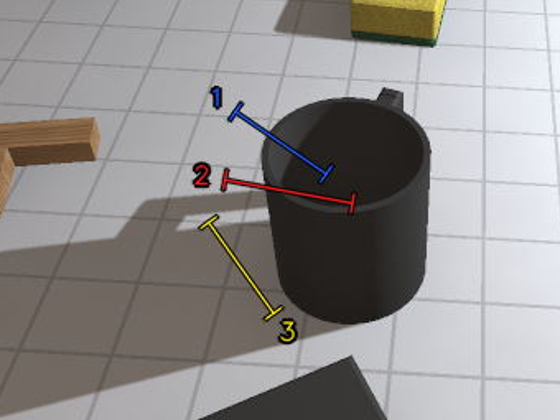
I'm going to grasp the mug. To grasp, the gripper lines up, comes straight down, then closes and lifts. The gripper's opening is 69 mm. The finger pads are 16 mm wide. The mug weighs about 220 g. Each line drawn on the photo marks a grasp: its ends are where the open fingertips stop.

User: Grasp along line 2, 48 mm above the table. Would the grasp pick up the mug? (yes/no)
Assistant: yes
